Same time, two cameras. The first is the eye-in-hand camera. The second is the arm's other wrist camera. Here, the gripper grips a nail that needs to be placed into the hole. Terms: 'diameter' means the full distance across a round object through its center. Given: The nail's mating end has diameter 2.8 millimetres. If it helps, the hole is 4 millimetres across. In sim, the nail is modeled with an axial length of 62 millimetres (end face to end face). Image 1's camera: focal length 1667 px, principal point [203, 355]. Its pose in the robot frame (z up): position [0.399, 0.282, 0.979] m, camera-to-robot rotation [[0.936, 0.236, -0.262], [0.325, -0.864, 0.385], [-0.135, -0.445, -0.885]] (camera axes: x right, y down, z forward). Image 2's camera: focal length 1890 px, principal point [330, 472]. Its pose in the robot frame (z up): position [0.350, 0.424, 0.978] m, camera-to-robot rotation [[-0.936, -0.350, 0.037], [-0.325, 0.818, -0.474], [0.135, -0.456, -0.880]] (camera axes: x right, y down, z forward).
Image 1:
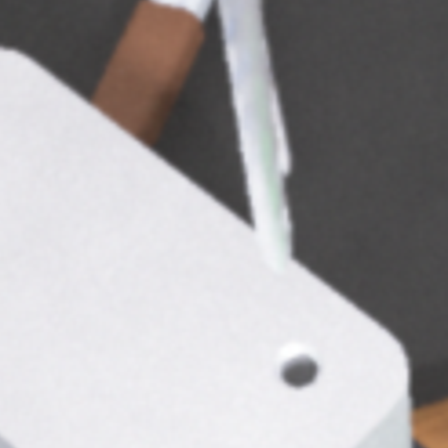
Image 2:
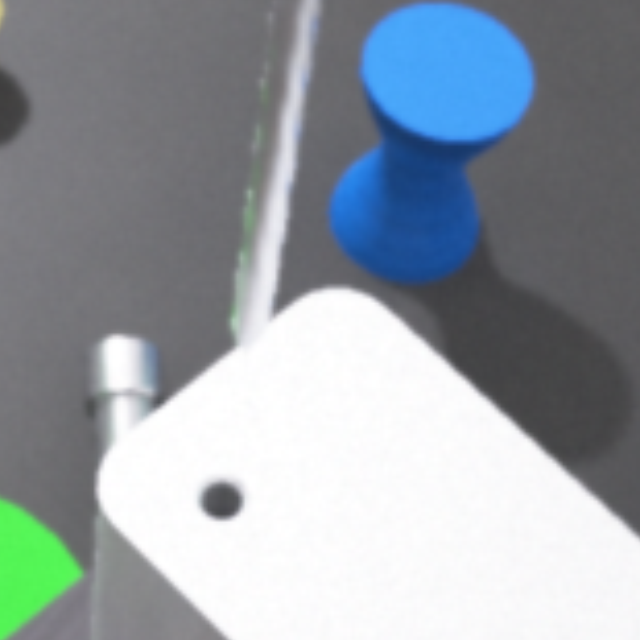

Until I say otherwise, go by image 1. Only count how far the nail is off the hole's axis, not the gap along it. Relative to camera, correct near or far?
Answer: Far
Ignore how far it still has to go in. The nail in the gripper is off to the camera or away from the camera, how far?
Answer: To the camera, 1.6 mm.
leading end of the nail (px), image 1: [279, 273]
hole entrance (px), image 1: [298, 367]
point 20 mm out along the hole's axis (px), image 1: [279, 271]
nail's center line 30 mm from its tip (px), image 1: [249, 67]
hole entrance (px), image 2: [222, 498]
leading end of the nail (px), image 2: [245, 354]
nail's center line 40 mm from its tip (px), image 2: [294, 23]
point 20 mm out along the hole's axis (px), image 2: [244, 386]
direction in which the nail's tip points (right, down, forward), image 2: [-0.11, 0.44, 0.89]
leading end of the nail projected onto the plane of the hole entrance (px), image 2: [221, 481]
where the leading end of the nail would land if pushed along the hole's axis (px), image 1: [300, 381]
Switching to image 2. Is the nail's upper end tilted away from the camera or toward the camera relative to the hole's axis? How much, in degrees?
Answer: toward, 1°
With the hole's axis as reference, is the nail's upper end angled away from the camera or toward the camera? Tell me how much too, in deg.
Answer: toward, 1°
